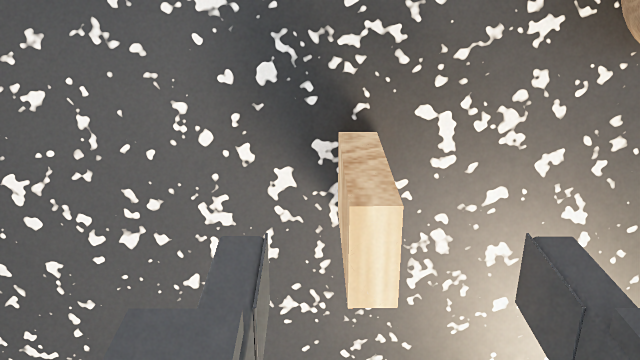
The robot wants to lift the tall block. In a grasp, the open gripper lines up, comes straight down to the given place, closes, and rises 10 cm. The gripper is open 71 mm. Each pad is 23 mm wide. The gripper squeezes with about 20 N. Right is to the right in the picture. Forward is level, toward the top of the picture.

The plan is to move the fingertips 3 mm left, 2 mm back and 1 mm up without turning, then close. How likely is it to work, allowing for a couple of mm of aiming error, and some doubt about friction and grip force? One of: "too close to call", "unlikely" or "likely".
too close to call

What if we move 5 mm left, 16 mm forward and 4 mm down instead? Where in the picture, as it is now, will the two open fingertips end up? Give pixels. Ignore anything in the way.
(250, 211) and (505, 211)

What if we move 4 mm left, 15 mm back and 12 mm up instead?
(253, 339) and (513, 339)
